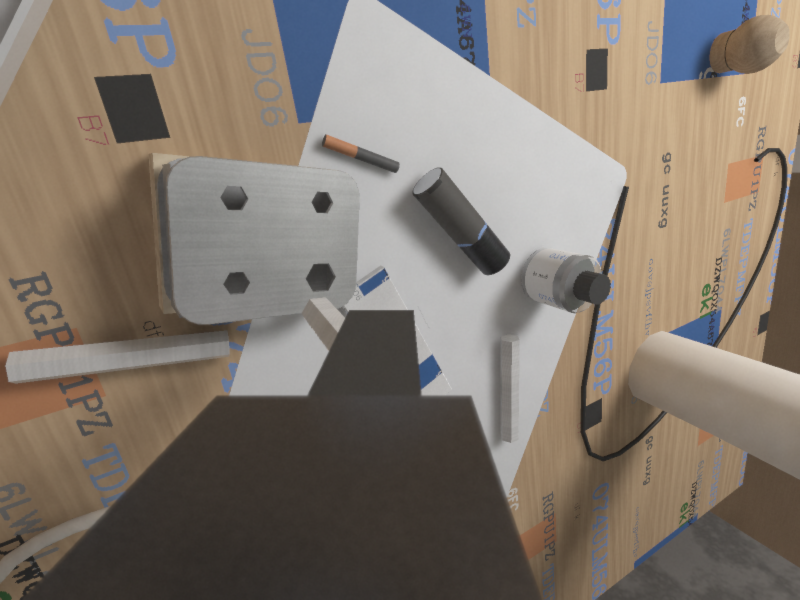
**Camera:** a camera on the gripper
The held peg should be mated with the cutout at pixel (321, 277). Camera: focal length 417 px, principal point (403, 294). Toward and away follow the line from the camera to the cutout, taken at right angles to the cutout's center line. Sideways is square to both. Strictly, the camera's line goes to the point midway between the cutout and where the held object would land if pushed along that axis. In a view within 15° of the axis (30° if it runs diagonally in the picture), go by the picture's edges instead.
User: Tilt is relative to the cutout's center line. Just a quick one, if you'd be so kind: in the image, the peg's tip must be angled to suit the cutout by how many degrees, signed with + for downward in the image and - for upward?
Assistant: +9.0°
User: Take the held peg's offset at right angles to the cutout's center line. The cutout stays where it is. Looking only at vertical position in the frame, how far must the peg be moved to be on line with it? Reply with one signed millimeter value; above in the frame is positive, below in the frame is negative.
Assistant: +14 mm
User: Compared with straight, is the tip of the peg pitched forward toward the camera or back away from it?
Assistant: The tip is pitched back away from the camera.
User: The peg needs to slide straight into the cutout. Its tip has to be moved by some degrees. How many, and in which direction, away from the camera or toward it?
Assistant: 3.8 degrees, toward the camera.
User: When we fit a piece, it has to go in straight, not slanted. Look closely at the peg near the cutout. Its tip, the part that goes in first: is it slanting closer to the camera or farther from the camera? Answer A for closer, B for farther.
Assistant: B
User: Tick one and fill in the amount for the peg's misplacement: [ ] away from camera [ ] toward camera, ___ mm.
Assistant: Toward camera, 5 mm
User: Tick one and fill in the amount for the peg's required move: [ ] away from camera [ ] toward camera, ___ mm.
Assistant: Away from camera, 5 mm
